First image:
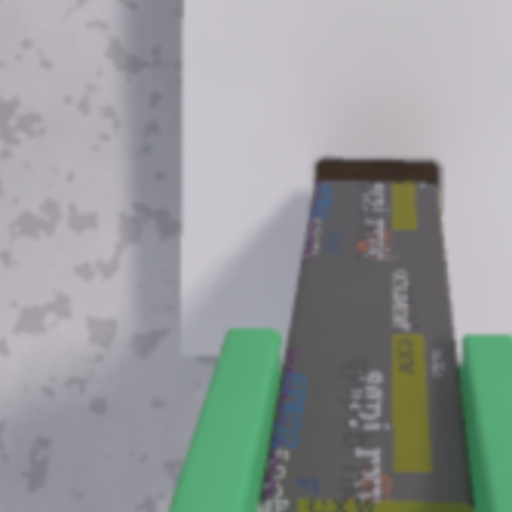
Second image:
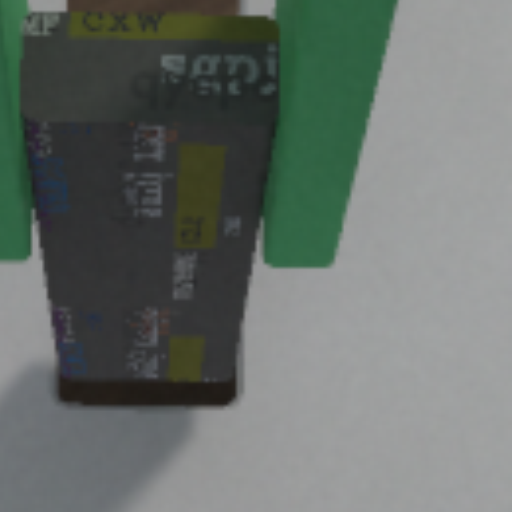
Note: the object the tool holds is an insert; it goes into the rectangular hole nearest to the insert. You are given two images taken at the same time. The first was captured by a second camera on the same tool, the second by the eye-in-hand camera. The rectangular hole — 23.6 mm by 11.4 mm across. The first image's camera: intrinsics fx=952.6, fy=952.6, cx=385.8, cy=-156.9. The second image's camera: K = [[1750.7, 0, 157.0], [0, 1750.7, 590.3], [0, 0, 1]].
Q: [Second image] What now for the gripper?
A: It's lined up and straight, so slide it straight in.
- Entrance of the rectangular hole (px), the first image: [376, 191]
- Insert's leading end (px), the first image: [375, 209]
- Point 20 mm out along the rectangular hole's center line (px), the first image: [375, 245]
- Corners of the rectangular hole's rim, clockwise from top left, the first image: [313, 159], [440, 163], [438, 222], [312, 219]
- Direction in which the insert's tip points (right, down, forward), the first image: [0.00, -0.09, 1.00]
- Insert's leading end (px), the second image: [146, 342]
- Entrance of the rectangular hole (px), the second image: [146, 361]
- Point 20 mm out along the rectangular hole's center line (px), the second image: [147, 310]
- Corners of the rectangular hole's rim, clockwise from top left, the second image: [57, 318], [237, 321], [236, 405], [55, 402]
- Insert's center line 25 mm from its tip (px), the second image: [147, 271]
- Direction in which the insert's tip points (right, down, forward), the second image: [-0.01, 0.18, 0.98]
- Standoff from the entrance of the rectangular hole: 7.5 mm
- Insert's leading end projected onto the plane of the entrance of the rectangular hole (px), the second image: [146, 360]
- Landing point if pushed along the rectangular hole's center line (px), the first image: [376, 190]
